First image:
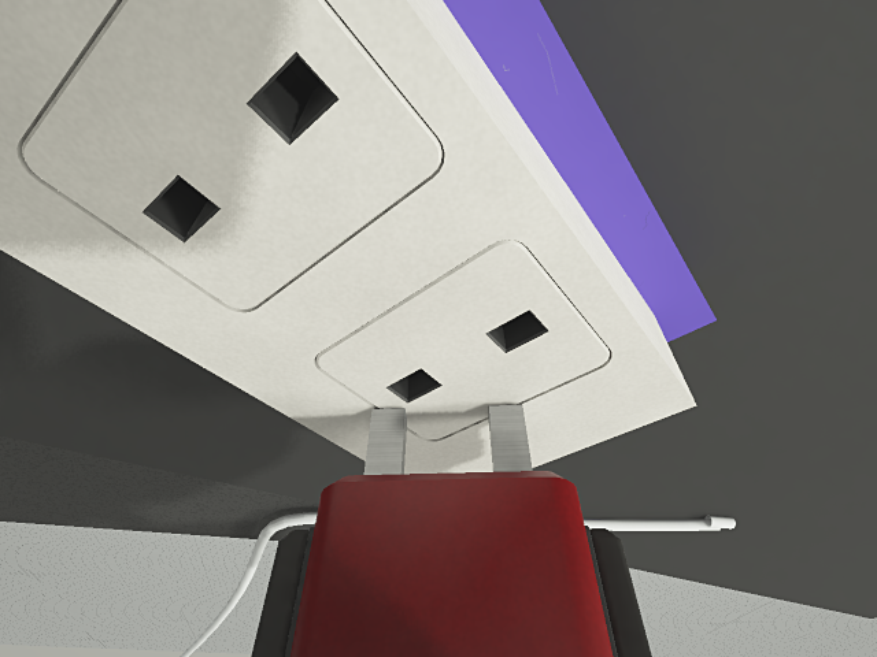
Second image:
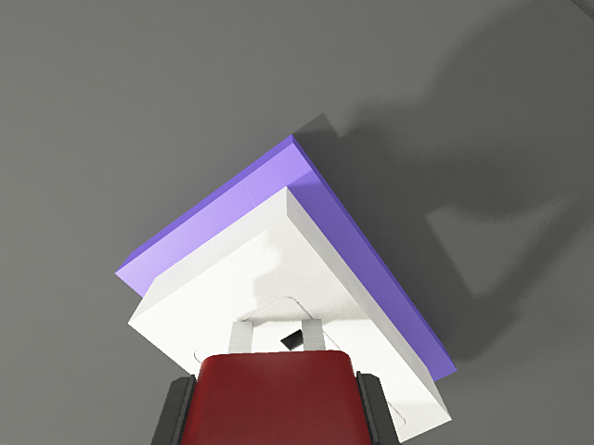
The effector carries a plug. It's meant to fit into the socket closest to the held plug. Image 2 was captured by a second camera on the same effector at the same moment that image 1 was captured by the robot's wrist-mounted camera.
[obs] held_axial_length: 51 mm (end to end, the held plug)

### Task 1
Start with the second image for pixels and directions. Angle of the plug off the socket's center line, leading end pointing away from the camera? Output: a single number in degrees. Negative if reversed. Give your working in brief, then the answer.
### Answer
If it were straight, the plug would be seen about 42° from end-on
It's seen about 43° from end-on
Its back end leans 43 - 42 = 1° away from the camera, so its leading end points toward the camera
Answer: -1

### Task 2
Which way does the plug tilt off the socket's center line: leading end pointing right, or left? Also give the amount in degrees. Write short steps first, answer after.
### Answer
Leading end at (277, 324)
30 mm back along its center line: (276, 410)
If it were straight, that would be at (275, 409)
The difference has a component of 1.6 px right
At about 4.09 px/mm, that's 1.6 / 4.09 = 0.4 mm
Its back end leans asin(0.4 / 30) = 1° that way, so its leading end points left
Answer: 1° left

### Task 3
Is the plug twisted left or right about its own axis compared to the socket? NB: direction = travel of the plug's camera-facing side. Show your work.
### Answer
Across its leading end, its midline runs from (233, 325) to (320, 322)
Matched to the socket, that would run from (243, 344) to (313, 302)
So it's rolled about 36° right
Answer: Right

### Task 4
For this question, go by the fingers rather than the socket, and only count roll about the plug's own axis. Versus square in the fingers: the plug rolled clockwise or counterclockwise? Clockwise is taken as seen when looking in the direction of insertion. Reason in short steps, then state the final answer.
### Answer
Across its leading end, its midline runs from (233, 325) to (320, 322)
Square in the fingers, that would run from (233, 324) to (320, 323)
So it's rolled about 2° counterclockwise
Answer: Counterclockwise

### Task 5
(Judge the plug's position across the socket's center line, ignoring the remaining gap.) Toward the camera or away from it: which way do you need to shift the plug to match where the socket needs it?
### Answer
Away

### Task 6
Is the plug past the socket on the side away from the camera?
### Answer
No
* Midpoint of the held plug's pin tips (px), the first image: (447, 411)
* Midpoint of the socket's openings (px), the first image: (462, 361)
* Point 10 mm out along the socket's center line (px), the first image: (465, 408)
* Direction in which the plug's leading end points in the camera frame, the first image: [0.00, -0.68, 0.73]
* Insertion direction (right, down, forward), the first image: [-0.01, -0.70, 0.71]
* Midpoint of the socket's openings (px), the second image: (269, 355)
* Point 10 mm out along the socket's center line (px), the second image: (267, 379)
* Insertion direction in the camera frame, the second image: [-0.04, -0.42, 0.91]
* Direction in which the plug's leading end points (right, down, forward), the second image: [-0.05, -0.44, 0.90]
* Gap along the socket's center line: 0.3 mm
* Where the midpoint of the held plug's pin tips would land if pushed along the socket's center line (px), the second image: (277, 323)
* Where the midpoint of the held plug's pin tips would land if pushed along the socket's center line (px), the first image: (447, 409)
